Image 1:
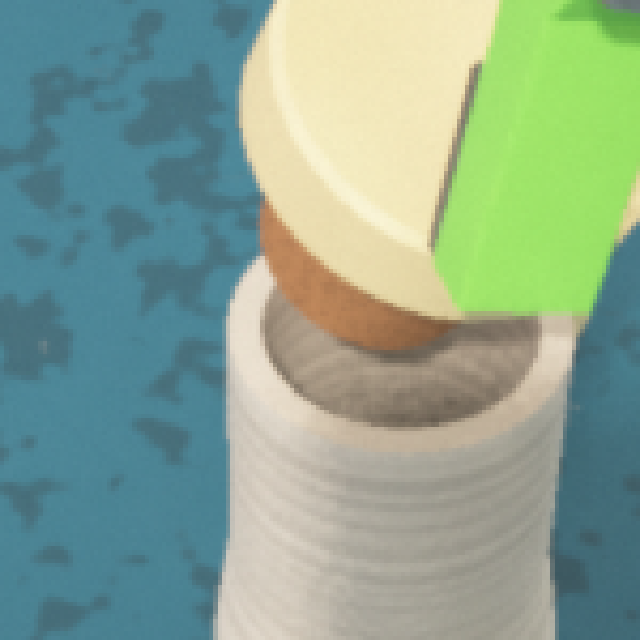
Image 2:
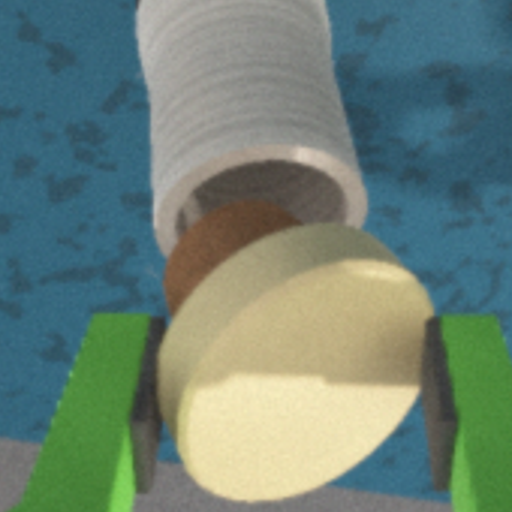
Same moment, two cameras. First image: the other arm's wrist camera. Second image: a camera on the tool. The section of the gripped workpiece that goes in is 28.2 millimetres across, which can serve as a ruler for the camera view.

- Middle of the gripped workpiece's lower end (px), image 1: [370, 247]
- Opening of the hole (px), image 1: [400, 326]
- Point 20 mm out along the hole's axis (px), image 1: [408, 179]
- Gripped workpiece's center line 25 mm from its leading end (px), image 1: [457, 110]
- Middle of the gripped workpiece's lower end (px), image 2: [234, 263]
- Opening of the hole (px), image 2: [262, 220]
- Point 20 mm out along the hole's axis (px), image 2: [278, 323]
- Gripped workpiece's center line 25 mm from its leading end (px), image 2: [303, 365]
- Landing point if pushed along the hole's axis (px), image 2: [230, 232]
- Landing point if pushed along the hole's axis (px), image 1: [368, 293]
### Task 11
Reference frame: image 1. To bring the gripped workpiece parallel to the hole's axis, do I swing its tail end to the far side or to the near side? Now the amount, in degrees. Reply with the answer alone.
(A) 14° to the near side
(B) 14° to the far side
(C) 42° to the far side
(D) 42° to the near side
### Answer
B
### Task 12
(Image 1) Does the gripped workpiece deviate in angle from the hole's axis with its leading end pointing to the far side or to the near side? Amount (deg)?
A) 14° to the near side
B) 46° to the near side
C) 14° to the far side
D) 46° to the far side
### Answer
C
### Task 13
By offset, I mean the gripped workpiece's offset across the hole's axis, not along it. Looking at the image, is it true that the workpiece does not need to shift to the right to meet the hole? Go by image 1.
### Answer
No
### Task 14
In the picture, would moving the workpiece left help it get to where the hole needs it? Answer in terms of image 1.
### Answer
No
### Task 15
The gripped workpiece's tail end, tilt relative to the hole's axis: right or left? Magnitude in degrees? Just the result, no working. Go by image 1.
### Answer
Right, 18°
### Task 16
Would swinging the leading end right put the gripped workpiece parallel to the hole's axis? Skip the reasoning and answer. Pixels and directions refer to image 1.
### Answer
Yes
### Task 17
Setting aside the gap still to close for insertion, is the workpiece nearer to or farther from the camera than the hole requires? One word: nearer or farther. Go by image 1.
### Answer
farther
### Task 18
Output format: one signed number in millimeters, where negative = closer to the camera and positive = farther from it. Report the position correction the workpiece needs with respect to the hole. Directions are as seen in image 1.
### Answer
-4.7
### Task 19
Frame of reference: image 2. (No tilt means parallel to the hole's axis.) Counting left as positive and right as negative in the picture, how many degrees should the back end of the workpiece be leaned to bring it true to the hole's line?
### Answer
19°
